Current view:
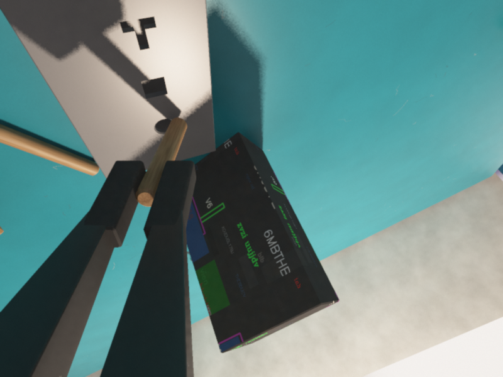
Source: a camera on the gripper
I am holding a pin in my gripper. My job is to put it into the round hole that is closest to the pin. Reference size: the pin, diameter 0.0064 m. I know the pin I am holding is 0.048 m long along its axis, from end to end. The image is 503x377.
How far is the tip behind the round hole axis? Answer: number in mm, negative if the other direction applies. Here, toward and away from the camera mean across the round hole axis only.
-1.8
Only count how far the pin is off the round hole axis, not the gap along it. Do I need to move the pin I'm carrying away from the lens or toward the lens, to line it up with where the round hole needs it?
I need to move it away from the lens.
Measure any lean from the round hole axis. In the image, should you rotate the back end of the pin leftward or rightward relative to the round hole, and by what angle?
Rightward, 19°
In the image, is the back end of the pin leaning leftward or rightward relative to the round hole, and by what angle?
Leftward, 19°
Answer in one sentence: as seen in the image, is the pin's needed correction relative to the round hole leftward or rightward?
Its needed correction is leftward.
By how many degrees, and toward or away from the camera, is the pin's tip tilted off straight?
27 degrees, away from the camera.
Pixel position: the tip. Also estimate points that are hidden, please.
(179, 124)
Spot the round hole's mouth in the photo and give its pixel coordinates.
(165, 126)
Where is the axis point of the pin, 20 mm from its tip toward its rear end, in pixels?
(168, 149)
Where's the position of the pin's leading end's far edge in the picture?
(180, 129)
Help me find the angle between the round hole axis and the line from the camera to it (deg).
48
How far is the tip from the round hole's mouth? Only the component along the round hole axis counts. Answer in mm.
2.6 mm
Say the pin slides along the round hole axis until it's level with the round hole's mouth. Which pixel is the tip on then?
(177, 119)
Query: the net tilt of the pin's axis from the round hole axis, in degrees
33
